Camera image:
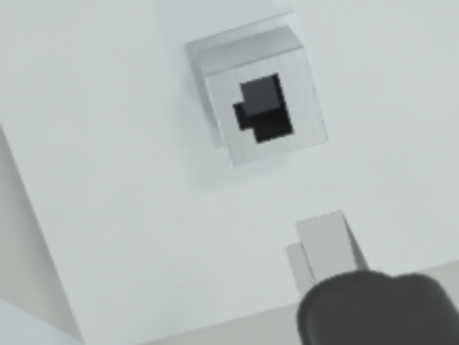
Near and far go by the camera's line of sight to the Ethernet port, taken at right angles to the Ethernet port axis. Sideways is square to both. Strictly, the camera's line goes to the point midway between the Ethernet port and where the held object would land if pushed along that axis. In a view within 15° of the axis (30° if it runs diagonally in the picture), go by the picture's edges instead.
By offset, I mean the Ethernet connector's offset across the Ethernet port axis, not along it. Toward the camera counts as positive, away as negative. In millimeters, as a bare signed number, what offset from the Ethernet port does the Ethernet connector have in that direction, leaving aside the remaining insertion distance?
-8.6

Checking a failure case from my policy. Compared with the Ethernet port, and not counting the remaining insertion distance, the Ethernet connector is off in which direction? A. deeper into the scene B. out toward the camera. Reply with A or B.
A

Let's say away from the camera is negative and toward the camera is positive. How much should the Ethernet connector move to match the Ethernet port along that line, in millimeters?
+8.6 mm
